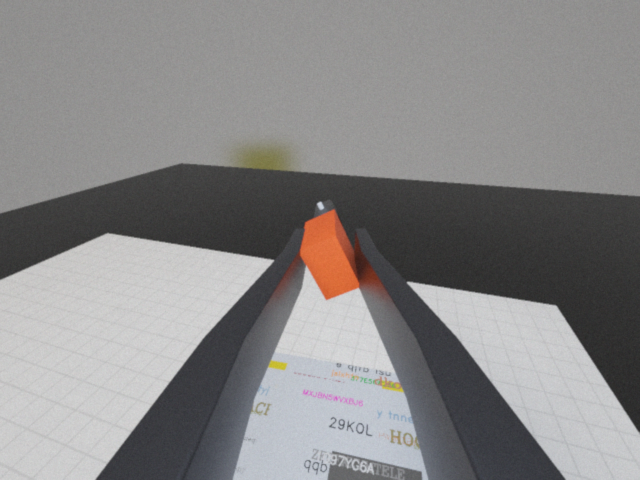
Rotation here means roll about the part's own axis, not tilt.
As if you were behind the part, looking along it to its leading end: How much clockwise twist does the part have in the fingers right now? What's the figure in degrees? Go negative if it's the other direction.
-25
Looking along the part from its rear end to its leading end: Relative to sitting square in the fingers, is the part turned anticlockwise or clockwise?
Anticlockwise
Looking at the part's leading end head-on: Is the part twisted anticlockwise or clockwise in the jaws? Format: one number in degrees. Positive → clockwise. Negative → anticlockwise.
+25
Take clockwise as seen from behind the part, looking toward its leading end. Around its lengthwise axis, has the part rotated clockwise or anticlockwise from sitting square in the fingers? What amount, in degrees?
25° anticlockwise
